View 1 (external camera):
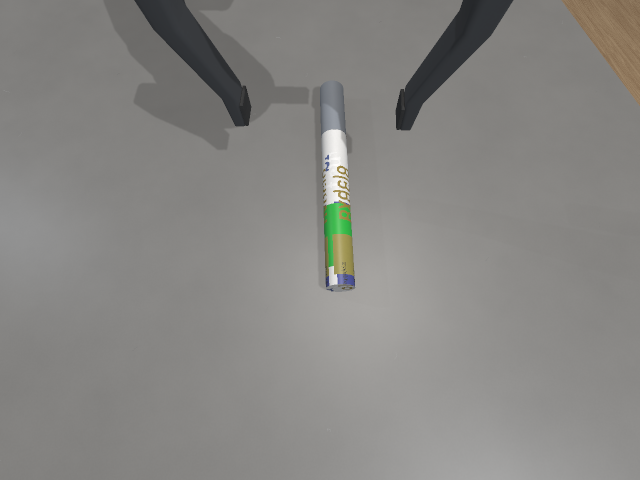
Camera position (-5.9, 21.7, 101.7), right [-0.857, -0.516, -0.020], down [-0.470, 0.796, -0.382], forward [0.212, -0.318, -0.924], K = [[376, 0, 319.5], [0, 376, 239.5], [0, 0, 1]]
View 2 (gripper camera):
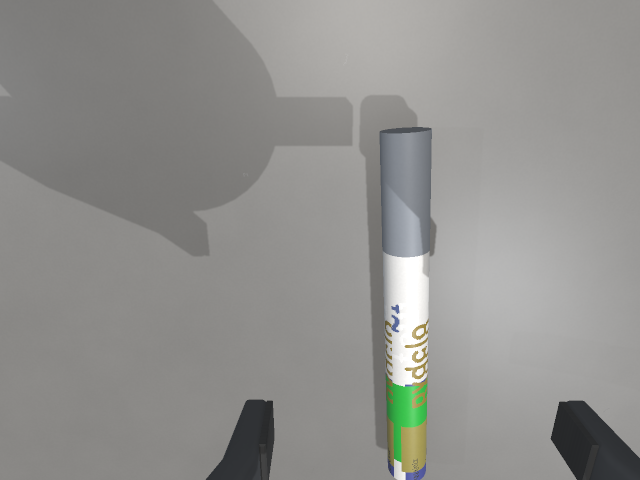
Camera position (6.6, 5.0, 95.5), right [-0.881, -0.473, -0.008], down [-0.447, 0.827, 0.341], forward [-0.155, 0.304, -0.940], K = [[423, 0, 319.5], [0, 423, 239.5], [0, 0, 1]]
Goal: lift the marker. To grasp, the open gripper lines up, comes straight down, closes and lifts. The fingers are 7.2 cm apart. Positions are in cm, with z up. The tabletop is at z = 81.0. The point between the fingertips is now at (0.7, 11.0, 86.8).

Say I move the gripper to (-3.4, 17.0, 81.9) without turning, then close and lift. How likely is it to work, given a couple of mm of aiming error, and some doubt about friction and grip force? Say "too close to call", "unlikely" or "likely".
too close to call
